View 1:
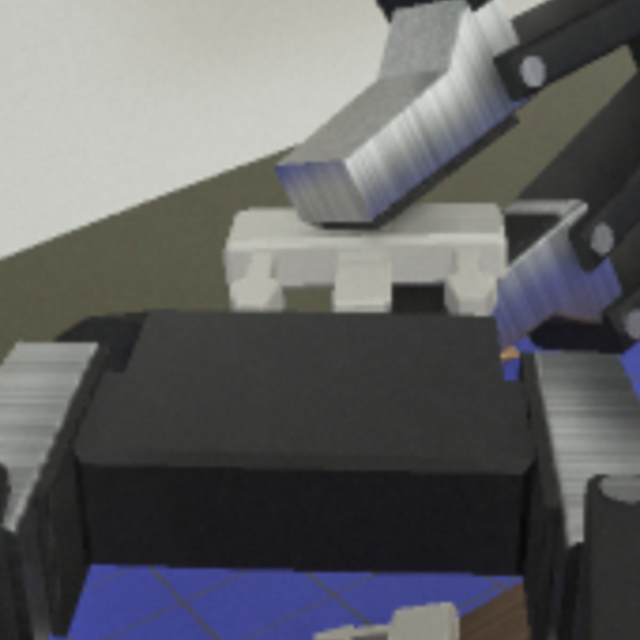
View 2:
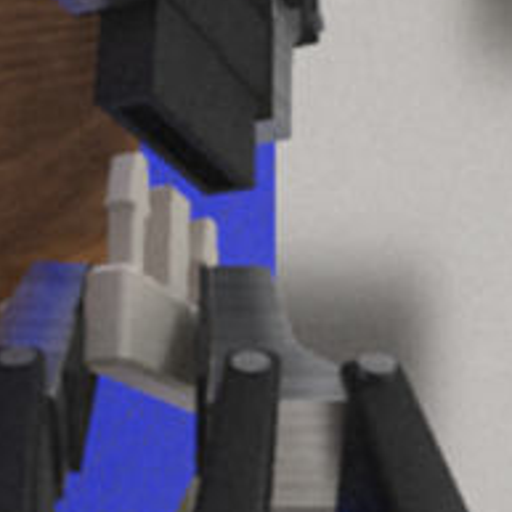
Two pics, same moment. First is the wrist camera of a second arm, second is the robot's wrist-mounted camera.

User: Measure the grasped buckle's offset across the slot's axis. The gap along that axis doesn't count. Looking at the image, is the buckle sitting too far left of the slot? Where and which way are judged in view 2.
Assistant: Yes
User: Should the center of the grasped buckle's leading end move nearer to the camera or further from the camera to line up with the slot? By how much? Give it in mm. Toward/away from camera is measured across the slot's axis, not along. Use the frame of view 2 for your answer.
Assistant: further, 4 mm
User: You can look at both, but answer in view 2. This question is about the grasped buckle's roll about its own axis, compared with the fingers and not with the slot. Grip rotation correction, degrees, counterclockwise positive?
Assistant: -22°
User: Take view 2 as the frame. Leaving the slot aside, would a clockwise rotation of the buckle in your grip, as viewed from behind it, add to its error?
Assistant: No
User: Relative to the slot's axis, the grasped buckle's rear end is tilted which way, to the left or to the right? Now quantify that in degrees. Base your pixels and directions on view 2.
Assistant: 0°
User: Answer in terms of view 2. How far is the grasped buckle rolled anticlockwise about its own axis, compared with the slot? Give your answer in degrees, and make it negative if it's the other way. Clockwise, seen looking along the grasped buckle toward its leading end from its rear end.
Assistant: -3
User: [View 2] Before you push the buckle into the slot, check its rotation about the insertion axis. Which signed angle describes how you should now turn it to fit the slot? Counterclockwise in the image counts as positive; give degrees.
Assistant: +3°
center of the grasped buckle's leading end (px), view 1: x=361, y=318
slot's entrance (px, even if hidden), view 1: x=322, y=350
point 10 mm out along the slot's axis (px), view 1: x=326, y=315
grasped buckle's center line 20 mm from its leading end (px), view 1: x=365, y=257
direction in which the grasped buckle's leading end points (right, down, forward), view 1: [0.00, 0.47, -0.88]
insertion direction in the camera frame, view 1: [0.00, 0.47, -0.88]
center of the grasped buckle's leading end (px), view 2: x=168, y=193
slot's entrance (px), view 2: x=181, y=150
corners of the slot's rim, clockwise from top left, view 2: x=114, y=108, x=145, y=102, x=238, y=187, x=211, y=191
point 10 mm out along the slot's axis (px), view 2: x=180, y=207
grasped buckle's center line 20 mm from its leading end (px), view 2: x=163, y=316
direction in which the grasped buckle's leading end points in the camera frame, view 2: [0.01, -0.96, 0.29]
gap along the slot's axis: 9 mm
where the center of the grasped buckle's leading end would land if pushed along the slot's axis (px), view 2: x=170, y=140
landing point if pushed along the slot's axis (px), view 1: x=358, y=351
